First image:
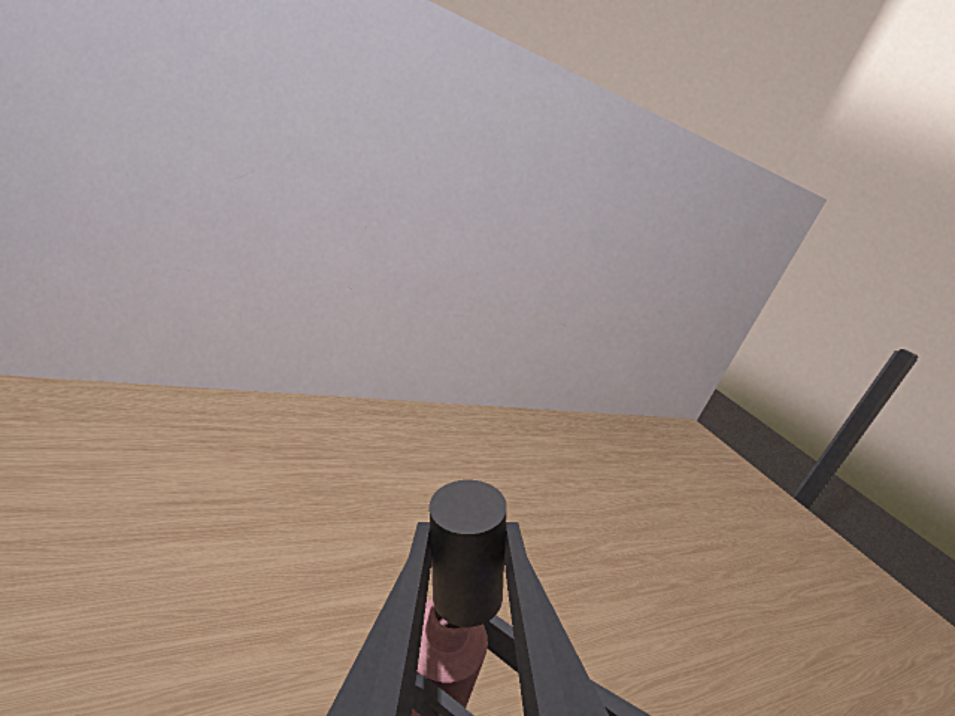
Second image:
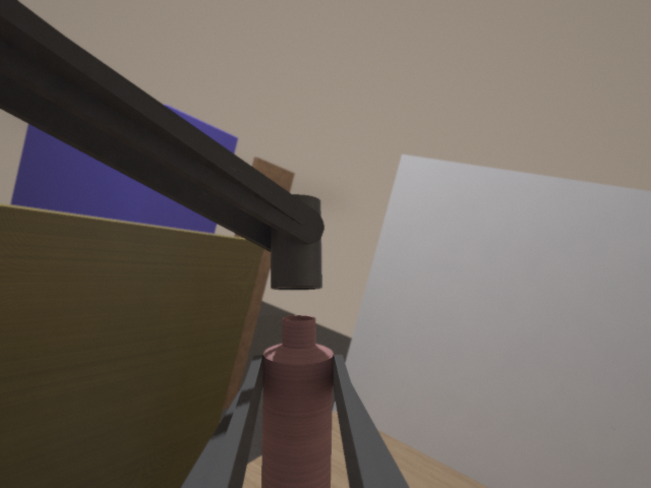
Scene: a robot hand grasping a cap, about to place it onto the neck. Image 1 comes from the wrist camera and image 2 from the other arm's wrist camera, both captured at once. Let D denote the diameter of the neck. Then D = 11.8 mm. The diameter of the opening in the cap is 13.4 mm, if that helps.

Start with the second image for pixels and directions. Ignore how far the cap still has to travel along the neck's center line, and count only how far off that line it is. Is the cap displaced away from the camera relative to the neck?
No

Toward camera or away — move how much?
3.2 mm away from the camera.

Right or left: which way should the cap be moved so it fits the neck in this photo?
right

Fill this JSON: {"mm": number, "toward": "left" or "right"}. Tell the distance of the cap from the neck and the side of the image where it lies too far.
{"mm": 1.1, "toward": "left"}

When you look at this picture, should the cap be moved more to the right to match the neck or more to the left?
right

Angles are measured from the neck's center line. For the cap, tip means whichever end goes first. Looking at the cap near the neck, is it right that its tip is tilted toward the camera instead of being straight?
Yes

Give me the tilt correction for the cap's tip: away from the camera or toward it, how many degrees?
Away from the camera, 12°
